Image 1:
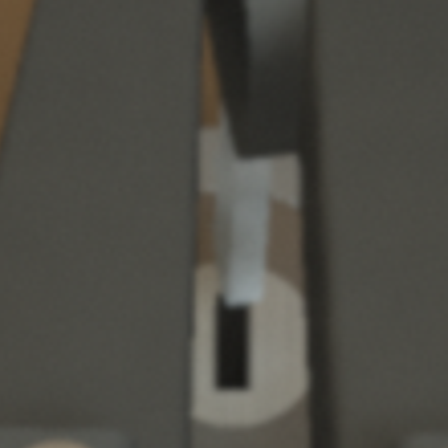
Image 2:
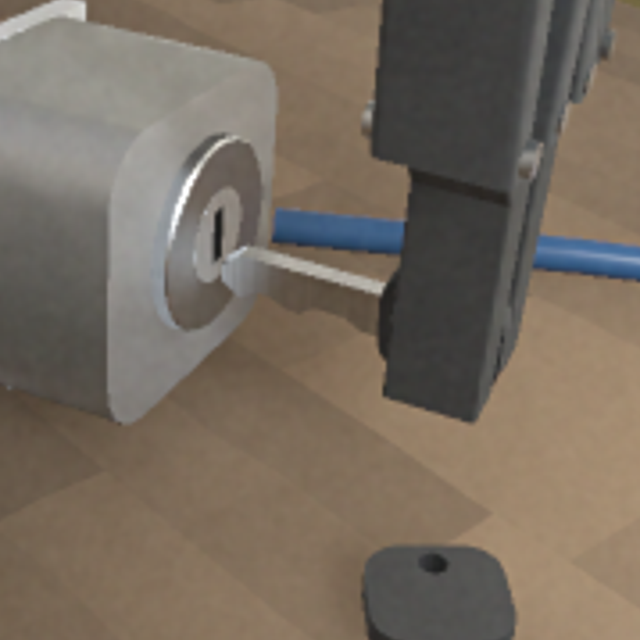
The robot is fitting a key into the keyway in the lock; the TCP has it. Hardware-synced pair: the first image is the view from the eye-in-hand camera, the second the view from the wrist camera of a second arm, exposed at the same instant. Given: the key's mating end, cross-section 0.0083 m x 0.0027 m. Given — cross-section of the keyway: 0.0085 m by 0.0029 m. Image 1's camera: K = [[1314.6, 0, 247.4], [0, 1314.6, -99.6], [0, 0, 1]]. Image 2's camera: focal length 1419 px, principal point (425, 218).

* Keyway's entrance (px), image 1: (231, 340)
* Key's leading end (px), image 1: (234, 278)
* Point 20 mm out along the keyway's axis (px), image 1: (254, 204)
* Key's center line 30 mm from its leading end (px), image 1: (247, 35)
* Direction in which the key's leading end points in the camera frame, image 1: [-0.03, 0.75, 0.67]
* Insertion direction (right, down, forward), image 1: [-0.09, 0.71, 0.69]
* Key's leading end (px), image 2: (225, 266)
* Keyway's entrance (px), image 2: (217, 235)
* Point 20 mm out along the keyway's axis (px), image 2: (343, 268)
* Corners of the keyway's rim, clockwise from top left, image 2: (214, 212), (223, 205), (221, 256), (212, 264)
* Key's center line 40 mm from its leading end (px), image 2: (484, 340)
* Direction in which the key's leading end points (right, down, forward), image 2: [-0.94, -0.25, 0.21]
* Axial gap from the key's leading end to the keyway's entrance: 1.4 mm
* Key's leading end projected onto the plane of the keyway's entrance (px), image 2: (216, 264)
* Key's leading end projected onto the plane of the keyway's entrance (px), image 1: (233, 287)
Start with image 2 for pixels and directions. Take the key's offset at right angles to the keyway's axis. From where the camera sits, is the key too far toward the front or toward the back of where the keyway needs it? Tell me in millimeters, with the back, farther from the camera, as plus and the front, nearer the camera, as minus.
+2.3 mm
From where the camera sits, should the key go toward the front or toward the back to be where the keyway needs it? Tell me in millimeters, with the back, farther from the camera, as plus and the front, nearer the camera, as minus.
-2.3 mm
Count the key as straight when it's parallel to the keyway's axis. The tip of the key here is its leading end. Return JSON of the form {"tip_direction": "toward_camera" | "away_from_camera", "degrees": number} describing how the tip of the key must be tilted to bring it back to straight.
{"tip_direction": "away_from_camera", "degrees": 3.8}
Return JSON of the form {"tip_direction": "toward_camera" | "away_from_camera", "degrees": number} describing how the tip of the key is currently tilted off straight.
{"tip_direction": "toward_camera", "degrees": 3.8}
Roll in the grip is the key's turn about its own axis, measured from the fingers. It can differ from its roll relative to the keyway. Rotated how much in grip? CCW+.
+10.5°
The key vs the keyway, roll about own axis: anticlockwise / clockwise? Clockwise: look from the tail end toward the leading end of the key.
Anticlockwise
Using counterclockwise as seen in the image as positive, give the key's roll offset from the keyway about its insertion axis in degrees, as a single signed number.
10.5
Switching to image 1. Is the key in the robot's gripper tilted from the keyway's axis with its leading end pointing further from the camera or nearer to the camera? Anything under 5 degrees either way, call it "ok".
ok
